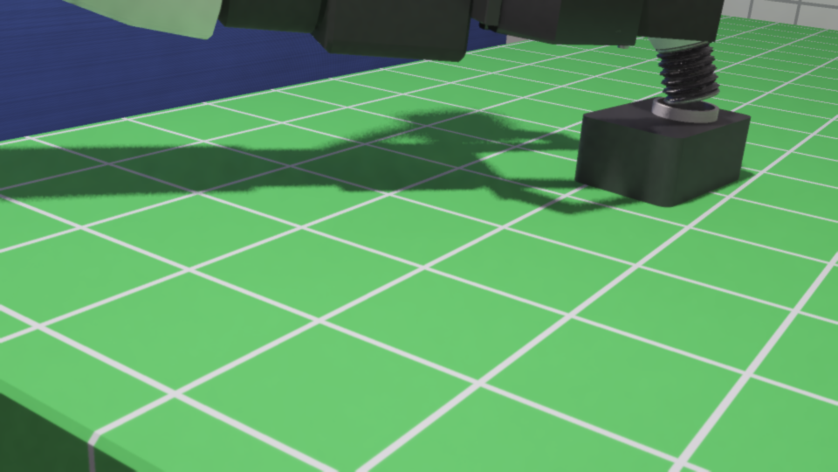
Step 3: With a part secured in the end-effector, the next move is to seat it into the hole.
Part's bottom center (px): x=692, y=97
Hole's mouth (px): x=685, y=104
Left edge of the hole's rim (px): x=657, y=100
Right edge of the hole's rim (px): x=715, y=107
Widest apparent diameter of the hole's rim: 59 px
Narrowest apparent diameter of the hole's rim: 11 px
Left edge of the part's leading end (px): x=666, y=102
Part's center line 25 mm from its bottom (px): x=683, y=44
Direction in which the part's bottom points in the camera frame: [0.24, 0.94, 0.26]
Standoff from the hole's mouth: 3.8 mm
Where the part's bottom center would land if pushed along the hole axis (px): x=690, y=105
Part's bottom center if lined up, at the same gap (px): x=687, y=95
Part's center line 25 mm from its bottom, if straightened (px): x=701, y=43
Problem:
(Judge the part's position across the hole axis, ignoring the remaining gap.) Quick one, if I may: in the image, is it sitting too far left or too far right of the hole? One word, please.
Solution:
right
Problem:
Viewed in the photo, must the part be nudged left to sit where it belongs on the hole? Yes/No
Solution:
Yes
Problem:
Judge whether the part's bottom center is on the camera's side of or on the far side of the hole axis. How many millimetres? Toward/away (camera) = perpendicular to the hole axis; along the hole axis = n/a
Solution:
Can't tell exactly from this view: probably between 7.0 mm to the camera's side and 4.0 mm to the far side. I'd look again from closer, or from another side.
